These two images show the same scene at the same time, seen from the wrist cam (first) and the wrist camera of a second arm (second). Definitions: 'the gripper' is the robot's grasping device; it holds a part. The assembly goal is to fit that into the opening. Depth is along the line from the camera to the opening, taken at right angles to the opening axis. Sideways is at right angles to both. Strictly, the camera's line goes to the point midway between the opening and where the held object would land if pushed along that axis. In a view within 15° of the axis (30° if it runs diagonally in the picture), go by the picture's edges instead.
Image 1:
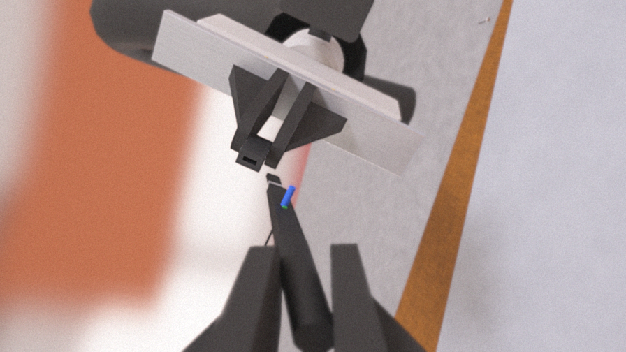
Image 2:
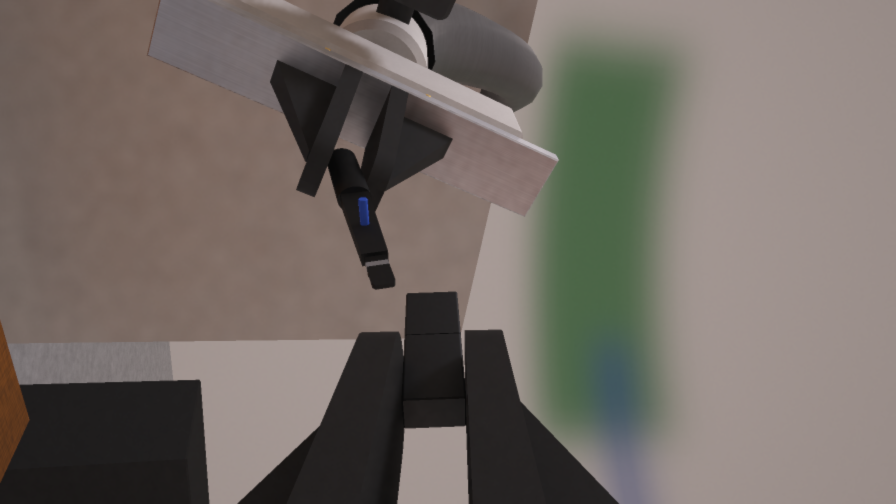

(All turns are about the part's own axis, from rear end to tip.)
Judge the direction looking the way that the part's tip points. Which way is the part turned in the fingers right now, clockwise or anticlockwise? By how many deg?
27° clockwise
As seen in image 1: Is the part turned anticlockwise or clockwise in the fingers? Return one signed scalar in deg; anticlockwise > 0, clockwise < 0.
-27
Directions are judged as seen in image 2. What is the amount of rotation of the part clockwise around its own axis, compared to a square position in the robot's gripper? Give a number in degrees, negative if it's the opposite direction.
-27
